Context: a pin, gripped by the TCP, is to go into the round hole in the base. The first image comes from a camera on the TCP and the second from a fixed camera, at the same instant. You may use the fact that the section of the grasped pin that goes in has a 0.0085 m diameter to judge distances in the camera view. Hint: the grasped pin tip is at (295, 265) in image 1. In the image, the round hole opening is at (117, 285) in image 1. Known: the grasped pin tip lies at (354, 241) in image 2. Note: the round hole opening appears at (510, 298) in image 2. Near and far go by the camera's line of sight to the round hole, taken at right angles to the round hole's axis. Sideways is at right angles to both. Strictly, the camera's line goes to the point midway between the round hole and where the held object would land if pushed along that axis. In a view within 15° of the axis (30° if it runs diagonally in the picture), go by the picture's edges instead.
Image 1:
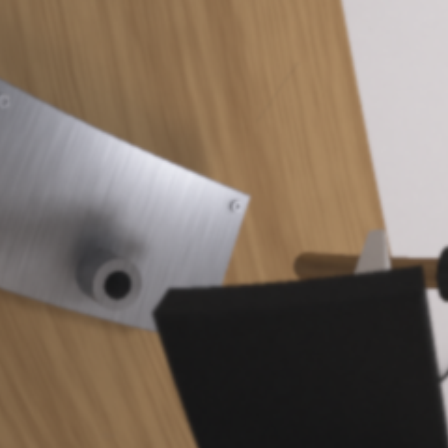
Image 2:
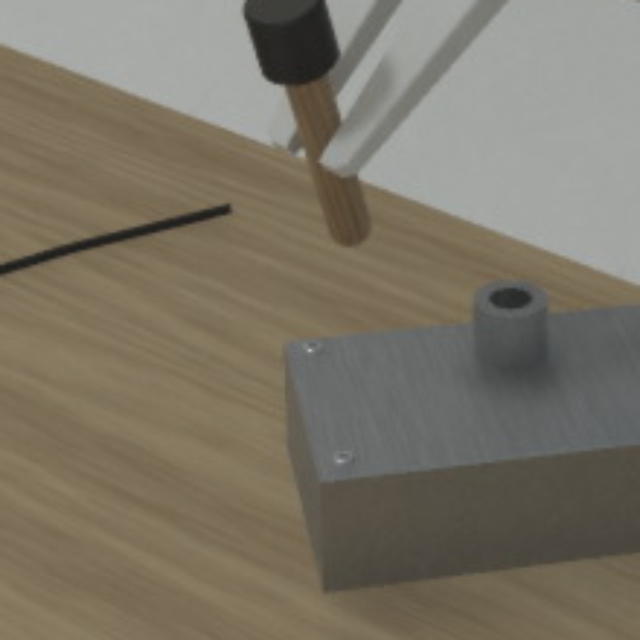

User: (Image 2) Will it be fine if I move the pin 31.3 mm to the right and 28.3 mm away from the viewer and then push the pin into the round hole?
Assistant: Not yet. Tilt the pin's rear end 11.3° to the right and 12.8° away from the viewer, pivoting on its tip. Then make that move, and slide it straight in.
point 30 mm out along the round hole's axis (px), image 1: (173, 317)
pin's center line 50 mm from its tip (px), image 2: (294, 40)
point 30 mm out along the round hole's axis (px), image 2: (510, 169)
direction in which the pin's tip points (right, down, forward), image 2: [0.16, 0.80, 0.58]
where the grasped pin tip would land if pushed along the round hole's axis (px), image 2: (357, 371)
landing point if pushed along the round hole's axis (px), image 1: (233, 245)

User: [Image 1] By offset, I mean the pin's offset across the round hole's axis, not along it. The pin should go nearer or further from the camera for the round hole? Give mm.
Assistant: Nearer, 33.0 mm.

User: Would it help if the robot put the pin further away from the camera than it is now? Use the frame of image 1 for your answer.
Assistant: No

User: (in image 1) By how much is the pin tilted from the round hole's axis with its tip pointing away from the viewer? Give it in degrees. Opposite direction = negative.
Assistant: -12.4

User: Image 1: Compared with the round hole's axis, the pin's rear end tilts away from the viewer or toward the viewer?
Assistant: away
